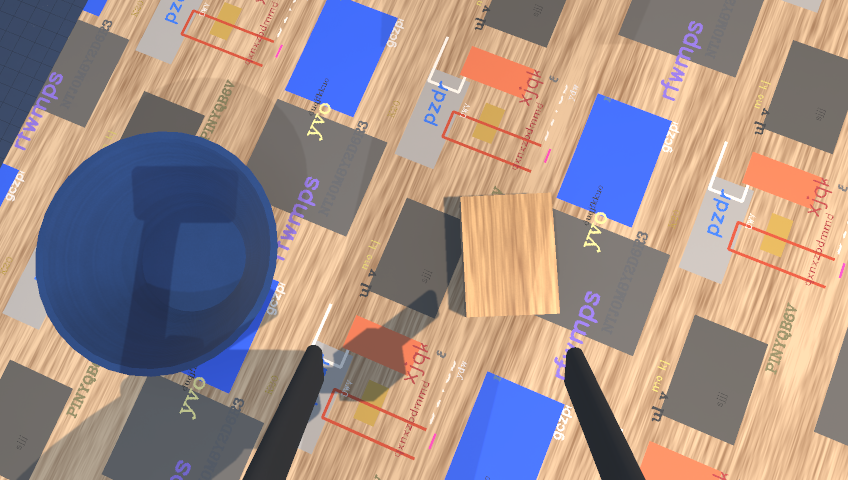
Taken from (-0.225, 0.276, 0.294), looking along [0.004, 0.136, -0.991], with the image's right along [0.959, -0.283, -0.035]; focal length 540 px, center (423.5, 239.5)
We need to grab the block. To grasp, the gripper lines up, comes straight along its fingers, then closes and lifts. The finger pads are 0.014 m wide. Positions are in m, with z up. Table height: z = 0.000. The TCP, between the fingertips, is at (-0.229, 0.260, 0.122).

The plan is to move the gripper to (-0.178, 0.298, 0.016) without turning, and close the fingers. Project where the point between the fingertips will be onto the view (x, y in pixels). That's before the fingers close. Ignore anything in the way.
(517, 244)

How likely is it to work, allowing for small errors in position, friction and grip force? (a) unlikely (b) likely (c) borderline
b
